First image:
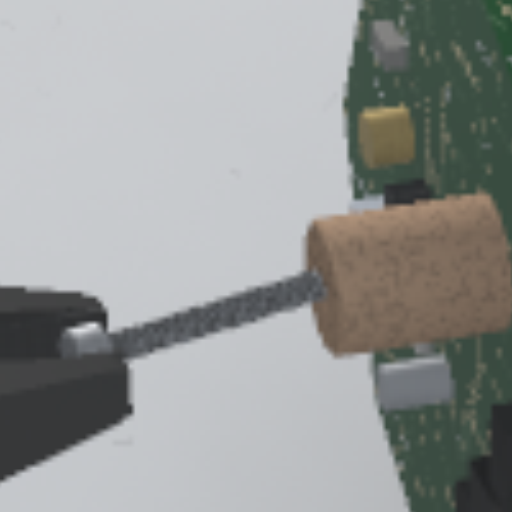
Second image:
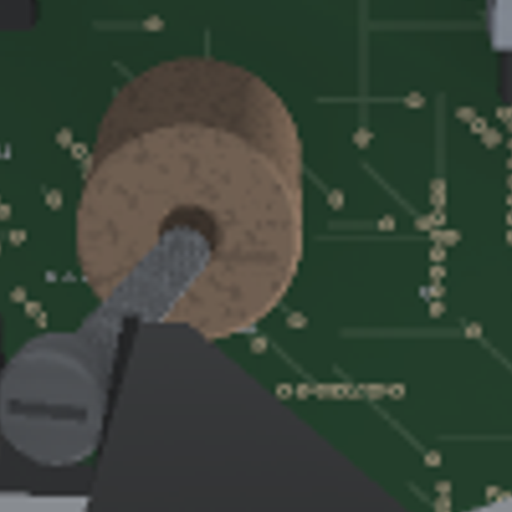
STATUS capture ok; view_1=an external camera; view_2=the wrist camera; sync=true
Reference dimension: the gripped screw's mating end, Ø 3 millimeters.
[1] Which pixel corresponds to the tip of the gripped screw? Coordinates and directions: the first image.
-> [318, 284]
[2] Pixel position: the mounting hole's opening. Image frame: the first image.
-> [322, 288]
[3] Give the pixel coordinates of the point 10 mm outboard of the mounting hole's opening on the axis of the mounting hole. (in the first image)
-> [214, 306]
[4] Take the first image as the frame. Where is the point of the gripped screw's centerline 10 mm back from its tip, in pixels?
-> [219, 315]
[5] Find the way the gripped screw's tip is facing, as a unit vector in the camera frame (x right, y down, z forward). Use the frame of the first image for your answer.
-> [0.85, -0.30, 0.43]
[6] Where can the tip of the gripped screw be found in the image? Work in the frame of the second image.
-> [184, 250]
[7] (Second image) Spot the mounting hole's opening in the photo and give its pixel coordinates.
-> [188, 237]
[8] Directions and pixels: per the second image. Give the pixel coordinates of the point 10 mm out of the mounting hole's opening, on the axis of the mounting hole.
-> [181, 296]
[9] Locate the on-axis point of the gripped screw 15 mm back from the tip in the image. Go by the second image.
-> [106, 341]
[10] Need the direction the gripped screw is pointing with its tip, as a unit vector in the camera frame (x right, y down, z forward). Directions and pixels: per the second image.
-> [0.22, -0.25, 0.94]
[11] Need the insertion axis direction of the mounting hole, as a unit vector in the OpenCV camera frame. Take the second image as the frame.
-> [0.00, -0.26, 0.97]
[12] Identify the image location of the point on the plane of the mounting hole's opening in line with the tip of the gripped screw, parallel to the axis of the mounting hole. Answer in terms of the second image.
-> [185, 248]
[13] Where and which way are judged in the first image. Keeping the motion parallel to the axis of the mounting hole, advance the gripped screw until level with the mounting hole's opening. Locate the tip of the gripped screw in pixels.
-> [323, 284]
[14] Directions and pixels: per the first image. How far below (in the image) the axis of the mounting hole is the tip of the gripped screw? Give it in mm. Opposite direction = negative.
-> -0.4
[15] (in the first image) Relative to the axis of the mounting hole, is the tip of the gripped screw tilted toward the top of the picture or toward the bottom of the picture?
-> Up
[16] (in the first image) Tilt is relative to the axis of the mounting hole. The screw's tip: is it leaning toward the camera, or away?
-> away
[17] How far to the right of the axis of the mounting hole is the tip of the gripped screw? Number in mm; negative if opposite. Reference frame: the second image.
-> -0.1
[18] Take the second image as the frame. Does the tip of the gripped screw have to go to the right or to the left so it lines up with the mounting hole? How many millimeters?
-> 0.1 mm right
